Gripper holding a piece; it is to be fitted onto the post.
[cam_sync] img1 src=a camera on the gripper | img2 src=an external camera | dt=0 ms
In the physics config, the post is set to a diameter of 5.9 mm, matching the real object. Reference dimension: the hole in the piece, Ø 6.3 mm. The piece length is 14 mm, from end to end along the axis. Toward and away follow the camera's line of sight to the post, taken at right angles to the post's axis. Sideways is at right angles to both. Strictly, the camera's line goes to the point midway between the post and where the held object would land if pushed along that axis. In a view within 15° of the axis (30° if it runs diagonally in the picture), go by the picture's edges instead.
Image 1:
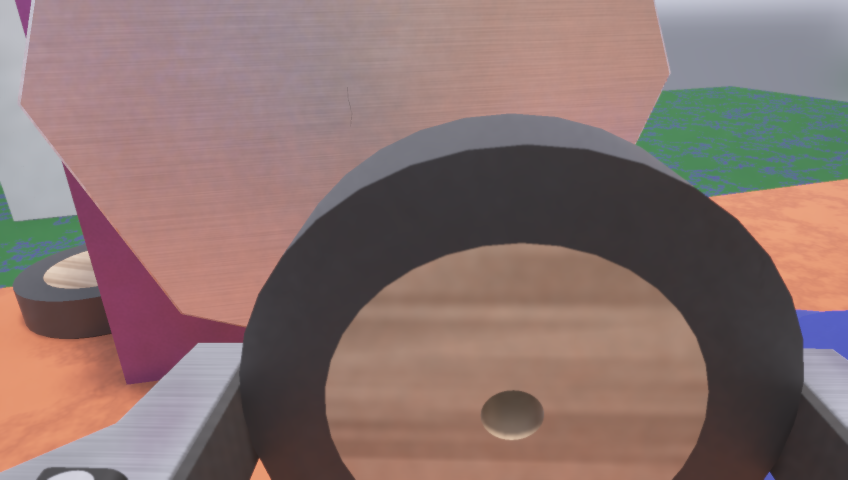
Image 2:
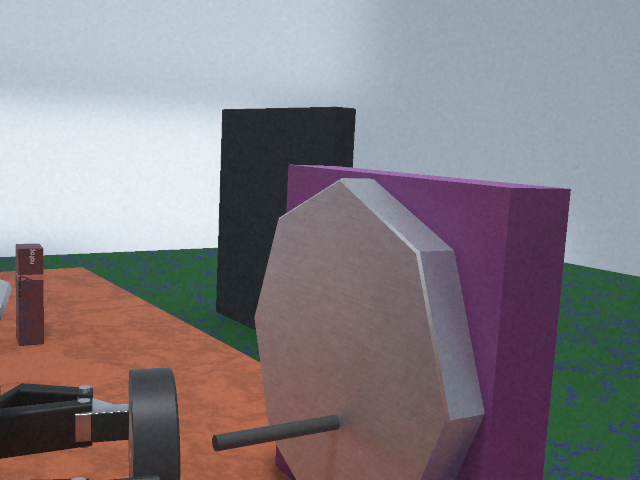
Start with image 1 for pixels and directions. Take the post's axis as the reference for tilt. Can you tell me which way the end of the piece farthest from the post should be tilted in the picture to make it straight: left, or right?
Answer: Right

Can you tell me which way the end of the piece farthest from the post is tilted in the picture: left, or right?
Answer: Left

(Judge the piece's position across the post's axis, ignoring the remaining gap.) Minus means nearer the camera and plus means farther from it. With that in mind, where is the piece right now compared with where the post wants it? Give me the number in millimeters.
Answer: -2 mm
